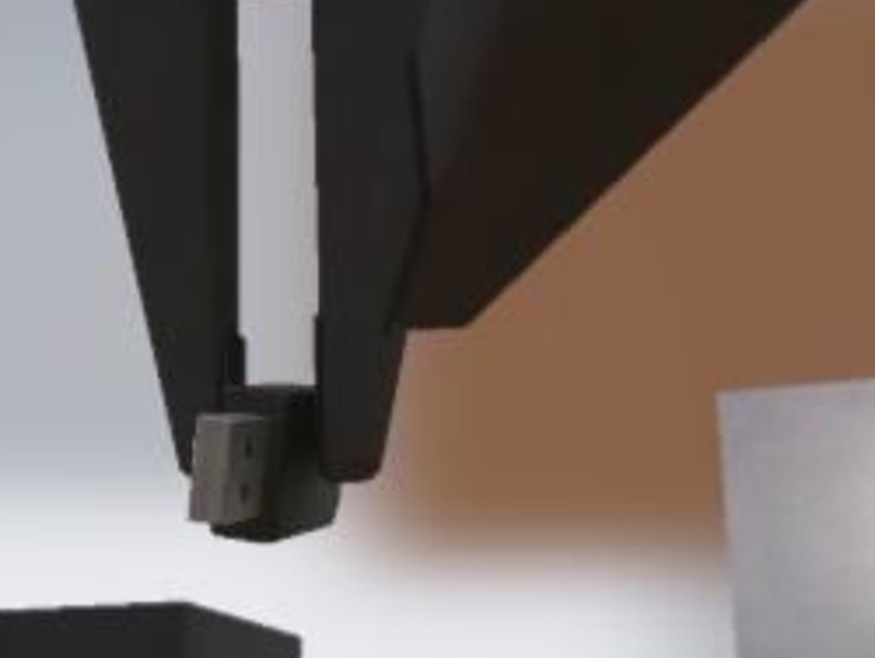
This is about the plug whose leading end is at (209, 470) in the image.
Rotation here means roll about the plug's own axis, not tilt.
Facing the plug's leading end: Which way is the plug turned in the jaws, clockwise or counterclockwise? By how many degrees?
Clockwise, 10.2 degrees
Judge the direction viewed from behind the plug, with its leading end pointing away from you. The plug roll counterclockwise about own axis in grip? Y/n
Yes
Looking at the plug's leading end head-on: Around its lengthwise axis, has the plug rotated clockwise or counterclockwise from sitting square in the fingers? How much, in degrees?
Clockwise, 10.2 degrees
